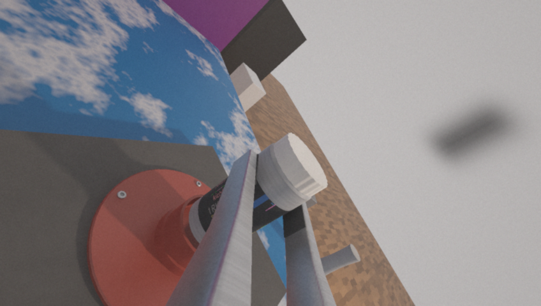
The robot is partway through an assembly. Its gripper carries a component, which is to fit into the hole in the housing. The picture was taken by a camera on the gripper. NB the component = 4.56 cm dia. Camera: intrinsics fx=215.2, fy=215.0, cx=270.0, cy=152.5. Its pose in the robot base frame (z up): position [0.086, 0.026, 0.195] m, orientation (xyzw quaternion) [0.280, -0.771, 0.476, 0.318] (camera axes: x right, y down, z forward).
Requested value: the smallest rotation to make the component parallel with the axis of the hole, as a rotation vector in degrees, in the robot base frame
[0, 0, 0]
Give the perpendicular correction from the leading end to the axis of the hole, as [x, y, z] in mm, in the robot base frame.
[-1.0, -2.2, 0.0]
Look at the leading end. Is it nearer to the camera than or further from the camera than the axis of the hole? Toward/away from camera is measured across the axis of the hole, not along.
nearer
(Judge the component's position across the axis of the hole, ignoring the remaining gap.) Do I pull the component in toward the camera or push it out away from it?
Push it out away from the camera, 2 mm.
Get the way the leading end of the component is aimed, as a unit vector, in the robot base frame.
[-0.01, 0.00, -1.00]
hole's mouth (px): (210, 224)
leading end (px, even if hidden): (211, 224)
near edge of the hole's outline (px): (188, 239)
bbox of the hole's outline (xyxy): [183, 196, 233, 257]
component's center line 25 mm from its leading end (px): (232, 210)
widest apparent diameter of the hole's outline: 64 px
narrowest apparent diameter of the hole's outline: 47 px
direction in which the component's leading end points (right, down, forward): [-0.75, 0.56, 0.35]
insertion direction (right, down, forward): [-0.76, 0.56, 0.35]
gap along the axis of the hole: 0.003 m
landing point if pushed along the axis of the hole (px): (208, 225)
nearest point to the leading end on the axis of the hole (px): (213, 223)
